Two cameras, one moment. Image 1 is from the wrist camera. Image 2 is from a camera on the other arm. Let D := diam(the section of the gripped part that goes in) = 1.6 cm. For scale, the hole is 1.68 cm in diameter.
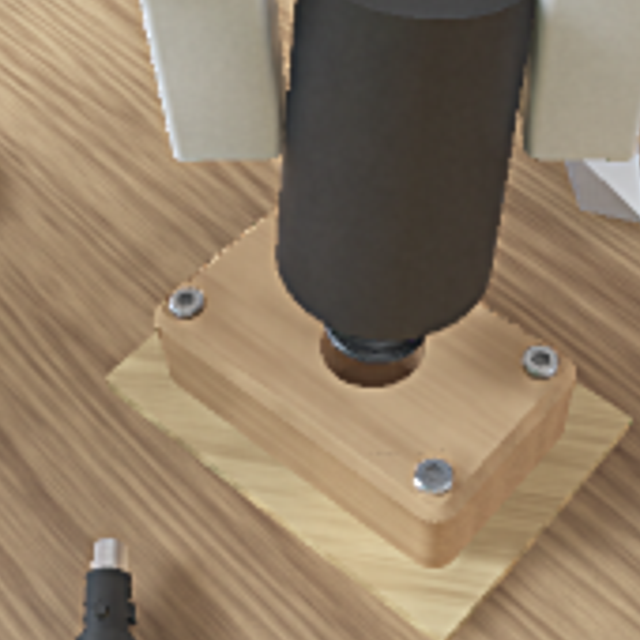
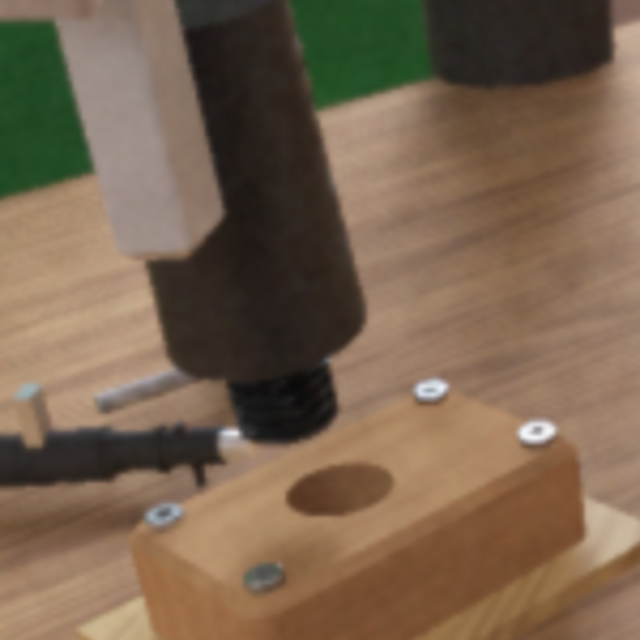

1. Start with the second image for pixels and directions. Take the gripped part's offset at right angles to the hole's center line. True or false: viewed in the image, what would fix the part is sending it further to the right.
True

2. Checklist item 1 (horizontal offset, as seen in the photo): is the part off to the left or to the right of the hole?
Left

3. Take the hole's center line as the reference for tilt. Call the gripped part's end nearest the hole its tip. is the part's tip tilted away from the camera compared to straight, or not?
yes

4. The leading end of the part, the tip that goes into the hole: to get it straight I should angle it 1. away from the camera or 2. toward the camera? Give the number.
2
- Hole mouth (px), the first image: (373, 344)
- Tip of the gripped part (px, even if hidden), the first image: (376, 323)
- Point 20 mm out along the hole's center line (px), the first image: (369, 260)
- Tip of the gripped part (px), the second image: (288, 419)
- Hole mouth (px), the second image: (339, 489)
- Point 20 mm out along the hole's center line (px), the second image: (318, 370)
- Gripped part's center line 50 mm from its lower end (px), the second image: (211, 101)
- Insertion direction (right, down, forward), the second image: [0.10, 0.89, 0.45]
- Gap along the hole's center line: 12.6 mm
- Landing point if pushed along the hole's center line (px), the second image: (303, 492)
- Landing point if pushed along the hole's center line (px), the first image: (377, 373)
